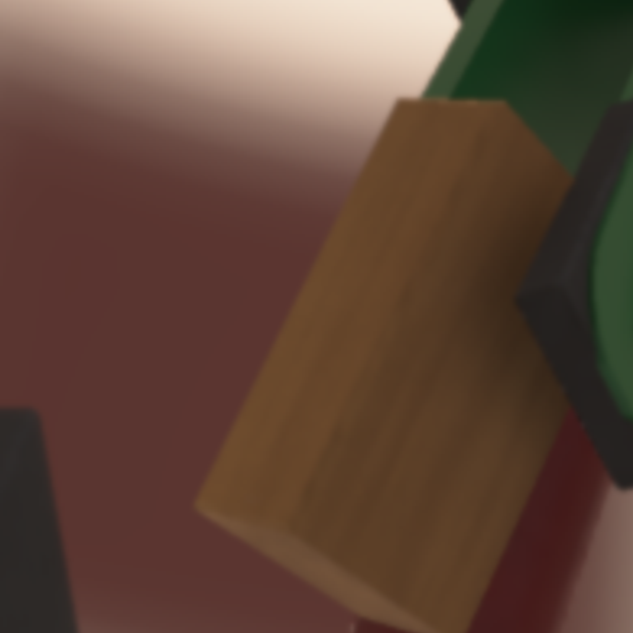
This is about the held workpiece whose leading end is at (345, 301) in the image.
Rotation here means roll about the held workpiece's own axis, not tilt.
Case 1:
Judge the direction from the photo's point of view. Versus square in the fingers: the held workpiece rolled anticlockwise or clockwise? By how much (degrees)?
22° clockwise
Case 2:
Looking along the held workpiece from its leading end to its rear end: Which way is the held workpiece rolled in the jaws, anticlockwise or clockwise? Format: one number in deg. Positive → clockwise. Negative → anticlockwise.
+22
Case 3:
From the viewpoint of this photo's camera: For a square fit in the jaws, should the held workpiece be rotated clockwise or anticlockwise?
Anticlockwise
